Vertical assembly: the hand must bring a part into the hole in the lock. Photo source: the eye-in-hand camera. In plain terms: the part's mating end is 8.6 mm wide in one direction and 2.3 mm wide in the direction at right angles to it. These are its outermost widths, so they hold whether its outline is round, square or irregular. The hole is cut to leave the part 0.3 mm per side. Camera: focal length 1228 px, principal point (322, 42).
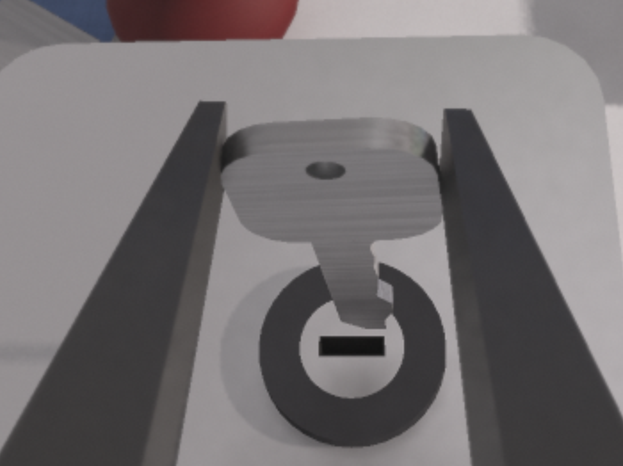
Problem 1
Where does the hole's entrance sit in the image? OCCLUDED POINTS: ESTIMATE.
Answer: (351, 346)

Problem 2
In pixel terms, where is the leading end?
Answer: (376, 320)

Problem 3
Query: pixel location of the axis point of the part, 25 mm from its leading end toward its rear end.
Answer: (353, 243)

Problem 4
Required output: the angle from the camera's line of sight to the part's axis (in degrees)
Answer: 20.9

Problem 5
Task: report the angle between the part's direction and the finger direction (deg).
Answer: 57.1

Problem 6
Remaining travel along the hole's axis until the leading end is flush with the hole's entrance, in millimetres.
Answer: 12 mm

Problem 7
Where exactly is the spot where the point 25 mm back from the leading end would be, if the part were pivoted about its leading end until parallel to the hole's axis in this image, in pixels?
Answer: (368, 244)

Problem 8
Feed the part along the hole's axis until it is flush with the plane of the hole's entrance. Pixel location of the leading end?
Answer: (379, 349)

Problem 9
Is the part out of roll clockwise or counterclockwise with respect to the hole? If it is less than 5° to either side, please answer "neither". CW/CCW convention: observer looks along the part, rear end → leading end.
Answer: neither

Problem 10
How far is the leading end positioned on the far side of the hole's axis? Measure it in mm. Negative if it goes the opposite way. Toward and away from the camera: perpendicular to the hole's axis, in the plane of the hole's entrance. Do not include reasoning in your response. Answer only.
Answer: -1

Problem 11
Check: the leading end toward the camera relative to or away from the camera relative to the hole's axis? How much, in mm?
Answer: 1 mm toward

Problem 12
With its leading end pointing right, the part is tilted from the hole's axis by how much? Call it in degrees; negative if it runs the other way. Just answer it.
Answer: 4.1

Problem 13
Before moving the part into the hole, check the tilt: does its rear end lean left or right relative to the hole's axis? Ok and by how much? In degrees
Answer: 4.1° left

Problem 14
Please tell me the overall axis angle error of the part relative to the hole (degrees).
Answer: 4.2
